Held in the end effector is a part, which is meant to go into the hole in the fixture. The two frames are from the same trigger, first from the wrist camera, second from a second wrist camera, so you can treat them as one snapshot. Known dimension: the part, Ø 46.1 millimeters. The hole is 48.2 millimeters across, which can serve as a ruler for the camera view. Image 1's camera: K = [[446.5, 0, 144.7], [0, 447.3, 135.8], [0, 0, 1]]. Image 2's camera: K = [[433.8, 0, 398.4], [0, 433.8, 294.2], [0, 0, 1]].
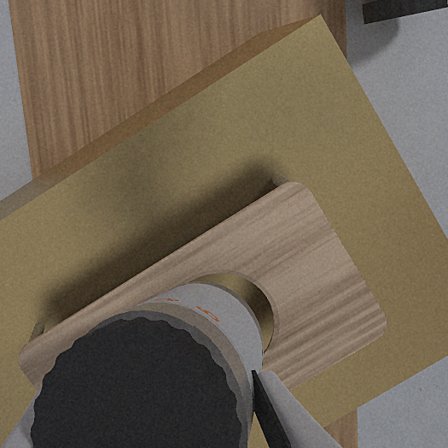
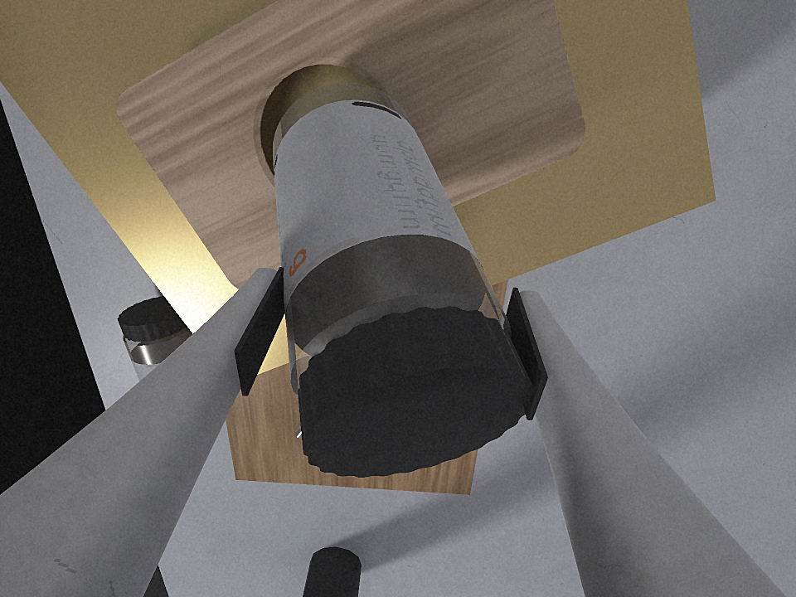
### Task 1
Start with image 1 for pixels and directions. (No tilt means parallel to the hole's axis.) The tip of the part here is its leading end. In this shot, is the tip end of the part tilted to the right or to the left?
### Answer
It's tilted to the right.
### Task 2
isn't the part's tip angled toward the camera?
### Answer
no
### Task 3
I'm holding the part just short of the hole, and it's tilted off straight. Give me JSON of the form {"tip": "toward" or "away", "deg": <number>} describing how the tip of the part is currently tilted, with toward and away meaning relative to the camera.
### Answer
{"tip": "away", "deg": 25}
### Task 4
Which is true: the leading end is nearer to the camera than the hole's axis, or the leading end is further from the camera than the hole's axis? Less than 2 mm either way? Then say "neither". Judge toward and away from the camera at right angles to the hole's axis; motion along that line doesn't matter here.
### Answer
Nearer
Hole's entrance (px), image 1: (219, 327)
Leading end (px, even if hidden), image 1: (205, 340)
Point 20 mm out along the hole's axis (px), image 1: (228, 357)
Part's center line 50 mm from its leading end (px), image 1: (177, 375)
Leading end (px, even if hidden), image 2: (345, 152)
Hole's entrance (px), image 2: (328, 142)
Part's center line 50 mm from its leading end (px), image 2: (374, 257)
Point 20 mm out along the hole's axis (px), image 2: (316, 151)
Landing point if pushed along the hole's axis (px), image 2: (349, 147)
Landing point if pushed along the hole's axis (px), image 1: (201, 326)
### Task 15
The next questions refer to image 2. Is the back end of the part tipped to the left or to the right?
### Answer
right
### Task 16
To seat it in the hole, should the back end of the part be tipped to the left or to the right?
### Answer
left
